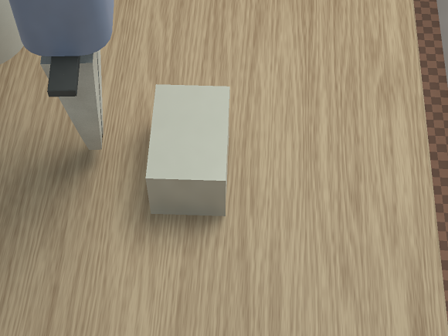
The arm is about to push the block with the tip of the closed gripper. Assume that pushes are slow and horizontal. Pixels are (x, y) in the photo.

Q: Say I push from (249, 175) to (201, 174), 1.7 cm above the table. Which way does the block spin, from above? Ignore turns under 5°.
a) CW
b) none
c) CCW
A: a

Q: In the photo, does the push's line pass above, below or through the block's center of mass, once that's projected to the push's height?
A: Below it

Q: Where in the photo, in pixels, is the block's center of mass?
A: (190, 149)

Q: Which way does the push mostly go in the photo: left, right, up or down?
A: left
